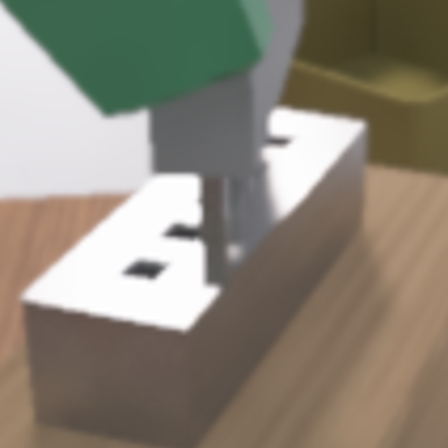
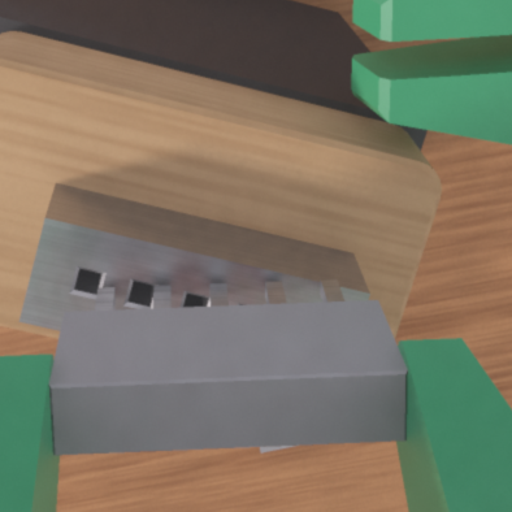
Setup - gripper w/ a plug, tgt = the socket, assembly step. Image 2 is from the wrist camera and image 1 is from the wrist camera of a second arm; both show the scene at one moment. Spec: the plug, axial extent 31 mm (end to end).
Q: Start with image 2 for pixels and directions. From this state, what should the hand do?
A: Roll the plug 16° clockwise, as seen from its back end. Move the plug 3.5 mm to the left and 2.9 mm away from the viewer. Then push it straight in.
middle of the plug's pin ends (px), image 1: (241, 204)
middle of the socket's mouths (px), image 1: (217, 198)
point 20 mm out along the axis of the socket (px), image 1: (210, 23)
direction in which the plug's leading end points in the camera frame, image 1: [-0.04, 0.93, 0.36]
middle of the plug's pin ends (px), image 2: (218, 291)
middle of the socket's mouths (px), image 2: (195, 307)
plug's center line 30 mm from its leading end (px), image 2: (229, 411)
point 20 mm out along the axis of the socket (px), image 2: (198, 383)
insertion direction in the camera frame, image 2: [-0.03, -0.20, 0.98]
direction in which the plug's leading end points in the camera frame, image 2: [-0.03, -0.20, 0.98]
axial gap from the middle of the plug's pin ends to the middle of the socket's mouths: 1.0 mm
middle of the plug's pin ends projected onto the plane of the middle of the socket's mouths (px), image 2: (217, 287)
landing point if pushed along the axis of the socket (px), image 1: (241, 213)
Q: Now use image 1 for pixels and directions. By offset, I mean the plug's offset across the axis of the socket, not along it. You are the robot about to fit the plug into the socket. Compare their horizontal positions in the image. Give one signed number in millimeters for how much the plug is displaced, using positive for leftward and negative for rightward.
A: -2.4 mm
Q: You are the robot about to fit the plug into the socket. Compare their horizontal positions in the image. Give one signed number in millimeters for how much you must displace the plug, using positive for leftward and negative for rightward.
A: +2.4 mm
